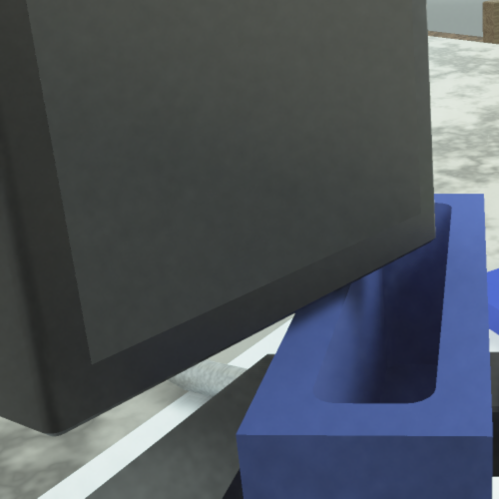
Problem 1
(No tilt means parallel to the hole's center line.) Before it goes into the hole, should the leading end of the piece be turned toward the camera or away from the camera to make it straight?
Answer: away
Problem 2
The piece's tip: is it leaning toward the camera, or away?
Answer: toward
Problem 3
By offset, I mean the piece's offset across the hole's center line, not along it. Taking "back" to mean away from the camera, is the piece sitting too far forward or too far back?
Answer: too far forward
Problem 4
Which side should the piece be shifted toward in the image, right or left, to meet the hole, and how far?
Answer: Right, 15.8 mm
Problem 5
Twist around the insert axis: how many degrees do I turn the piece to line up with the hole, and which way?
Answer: 29°, counterclockwise
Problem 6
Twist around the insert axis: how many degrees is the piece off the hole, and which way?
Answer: 29°, clockwise
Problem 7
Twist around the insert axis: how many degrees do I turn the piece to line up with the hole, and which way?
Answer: 29°, counterclockwise
